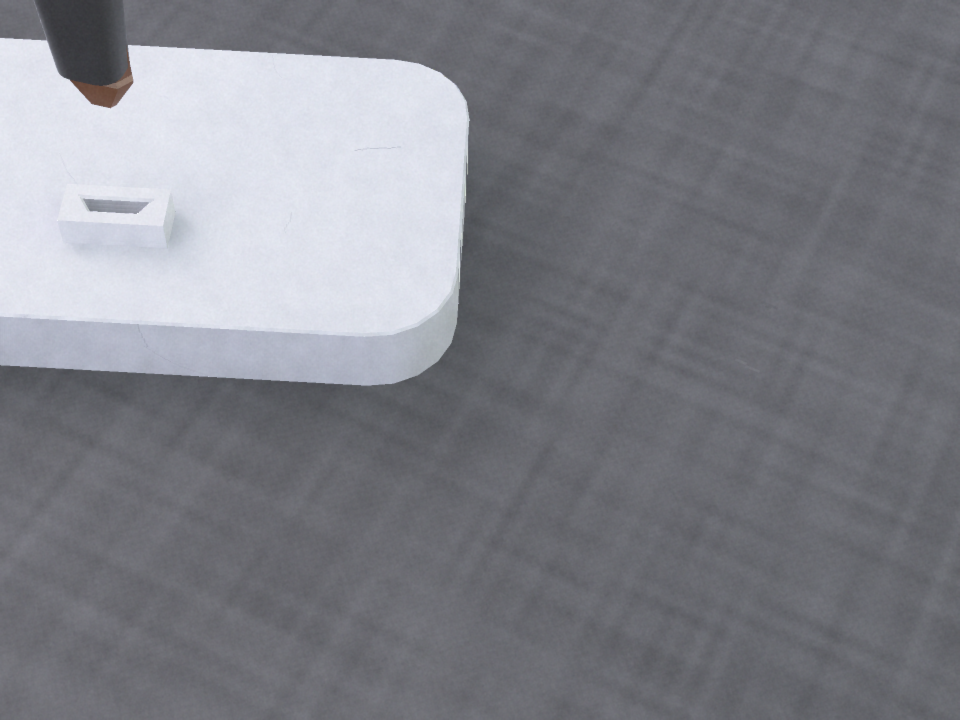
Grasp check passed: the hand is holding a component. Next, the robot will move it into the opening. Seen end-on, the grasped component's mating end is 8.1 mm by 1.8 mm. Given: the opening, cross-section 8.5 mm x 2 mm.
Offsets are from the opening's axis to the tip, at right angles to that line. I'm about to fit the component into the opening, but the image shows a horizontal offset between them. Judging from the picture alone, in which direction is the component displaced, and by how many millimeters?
Right, 1.2 mm.
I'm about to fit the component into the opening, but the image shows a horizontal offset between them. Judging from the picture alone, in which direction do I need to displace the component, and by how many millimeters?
Left, 1.2 mm.
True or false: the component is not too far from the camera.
True
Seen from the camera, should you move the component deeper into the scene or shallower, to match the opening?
Deeper
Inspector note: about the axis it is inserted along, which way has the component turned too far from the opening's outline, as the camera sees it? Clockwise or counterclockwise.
clockwise
